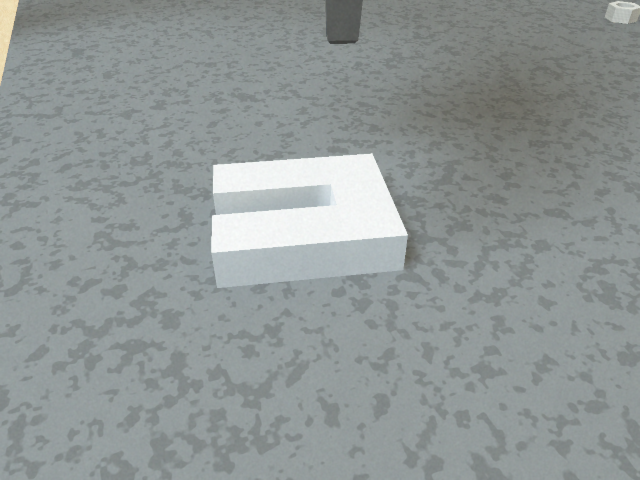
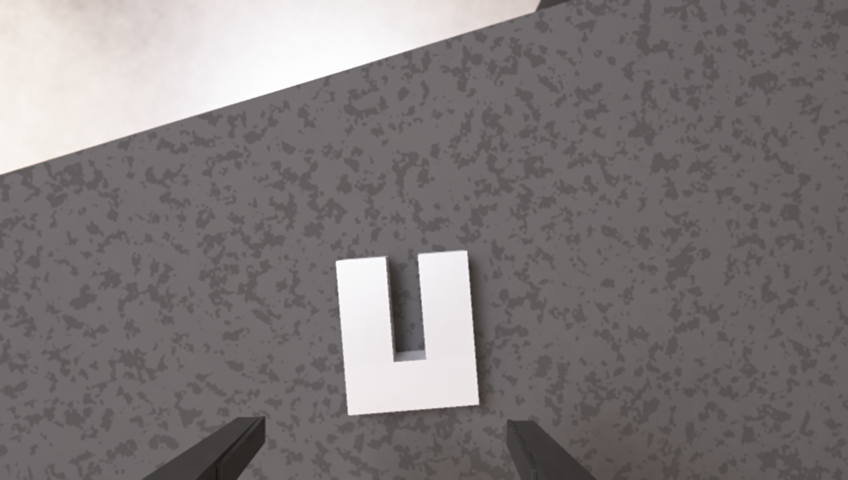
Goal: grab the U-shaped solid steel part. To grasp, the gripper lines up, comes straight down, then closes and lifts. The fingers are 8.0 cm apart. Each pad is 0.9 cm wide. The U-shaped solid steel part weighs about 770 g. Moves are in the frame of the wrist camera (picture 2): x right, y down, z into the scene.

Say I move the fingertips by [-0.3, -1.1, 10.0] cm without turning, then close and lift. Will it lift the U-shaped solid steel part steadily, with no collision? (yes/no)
no
